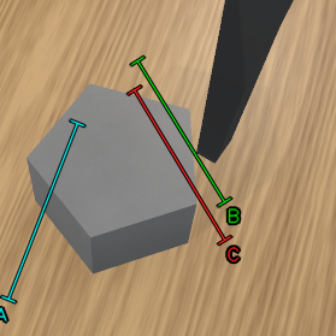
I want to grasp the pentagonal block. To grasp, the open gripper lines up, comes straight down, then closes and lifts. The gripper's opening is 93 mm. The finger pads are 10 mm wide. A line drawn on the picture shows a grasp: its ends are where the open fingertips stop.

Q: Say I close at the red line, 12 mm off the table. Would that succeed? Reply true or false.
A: false
